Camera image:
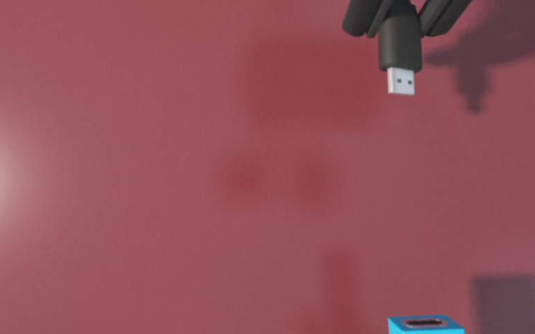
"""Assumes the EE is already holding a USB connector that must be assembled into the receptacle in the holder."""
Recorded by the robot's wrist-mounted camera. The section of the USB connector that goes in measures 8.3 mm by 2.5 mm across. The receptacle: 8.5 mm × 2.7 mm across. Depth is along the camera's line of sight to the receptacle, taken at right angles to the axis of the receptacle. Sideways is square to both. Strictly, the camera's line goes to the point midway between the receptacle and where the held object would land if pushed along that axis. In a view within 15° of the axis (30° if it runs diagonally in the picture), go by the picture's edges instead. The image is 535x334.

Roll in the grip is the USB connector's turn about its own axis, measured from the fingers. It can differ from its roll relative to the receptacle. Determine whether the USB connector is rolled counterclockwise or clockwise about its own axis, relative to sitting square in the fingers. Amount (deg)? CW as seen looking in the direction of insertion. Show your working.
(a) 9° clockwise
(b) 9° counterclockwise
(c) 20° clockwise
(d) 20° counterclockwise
Across its tip, its midline runs from (389, 93) to (413, 96)
Square in the fingers, that would run from (386, 94) to (416, 95)
So it's rolled about 20° counterclockwise
Answer: d
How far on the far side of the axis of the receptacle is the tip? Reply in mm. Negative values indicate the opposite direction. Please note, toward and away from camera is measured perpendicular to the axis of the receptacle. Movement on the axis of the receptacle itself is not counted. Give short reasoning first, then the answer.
Tip at (401, 94), receptacle at (424, 322)
Gap along the axis ≈ 56.8 mm
Pushed straight in, it lands at (423, 315)
Its miss has a component of 6.8 px away from the camera
Scale that way ≈ 1.55 px/mm
Offset = 6.8 / 1.55 = 4.4 mm
Answer: 4.4
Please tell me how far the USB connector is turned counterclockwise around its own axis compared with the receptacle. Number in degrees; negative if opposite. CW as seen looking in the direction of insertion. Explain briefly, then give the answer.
Across its tip, its midline runs from (389, 93) to (413, 96)
Matched to the receptacle, that would run from (386, 94) to (416, 95)
So it's rolled about 20° counterclockwise
Answer: 20
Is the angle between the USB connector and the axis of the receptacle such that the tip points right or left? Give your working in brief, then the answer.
Tip at (401, 94)
20 mm back along its center line: (398, 25)
If it were straight, that would be at (394, 24)
The difference has a component of 4.1 px right
At about 3.95 px/mm, that's 4.1 / 3.95 = 1.0 mm
Its tail end leans asin(1.0 / 20) = 3° that way, so its tip points left
Answer: left
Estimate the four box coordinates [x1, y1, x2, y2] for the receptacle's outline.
[406, 319, 442, 325]
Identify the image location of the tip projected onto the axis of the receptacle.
(401, 91)
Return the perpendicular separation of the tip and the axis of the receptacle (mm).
4.4 mm
